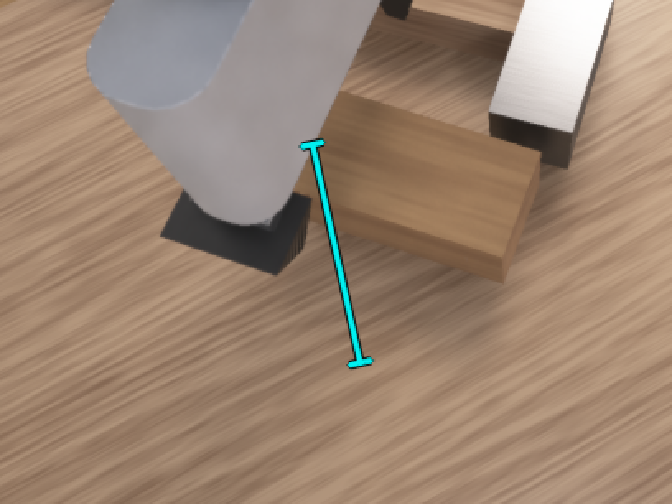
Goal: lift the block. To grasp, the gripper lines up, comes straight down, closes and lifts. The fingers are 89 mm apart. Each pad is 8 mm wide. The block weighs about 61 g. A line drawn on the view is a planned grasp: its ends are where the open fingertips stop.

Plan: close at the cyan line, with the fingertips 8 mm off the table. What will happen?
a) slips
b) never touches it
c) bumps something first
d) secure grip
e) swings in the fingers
a
